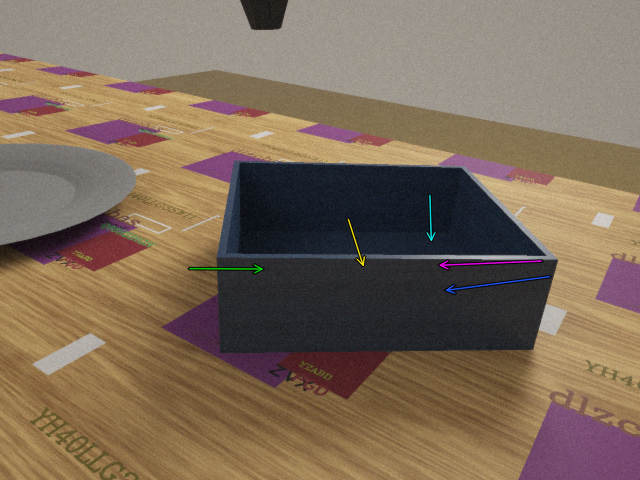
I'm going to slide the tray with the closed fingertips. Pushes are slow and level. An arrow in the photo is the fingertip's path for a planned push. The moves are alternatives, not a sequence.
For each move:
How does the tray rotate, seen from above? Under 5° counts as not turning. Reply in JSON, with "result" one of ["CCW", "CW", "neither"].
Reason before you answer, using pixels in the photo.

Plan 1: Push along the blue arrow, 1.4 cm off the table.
Center of mass: (363, 255)
Path: (549, 276) to (446, 290)
Looking along the push, its line passes 4.2 cm left of the center of mass.
Pushing on the left turns it clockwise.
Answer: {"result": "CW"}

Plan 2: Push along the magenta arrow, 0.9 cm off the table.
Center of mass: (363, 255)
Path: (541, 261) to (440, 265)
Looking along the push, its line passes 0.1 cm right of the center of mass.
That leaves almost no lever to turn it.
Answer: {"result": "neither"}

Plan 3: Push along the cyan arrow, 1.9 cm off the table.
Center of mass: (363, 255)
Path: (429, 195) to (431, 240)
Looking along the push, its line passes 4.3 cm left of the center of mass.
Pushing on the left turns it clockwise.
Answer: {"result": "CW"}
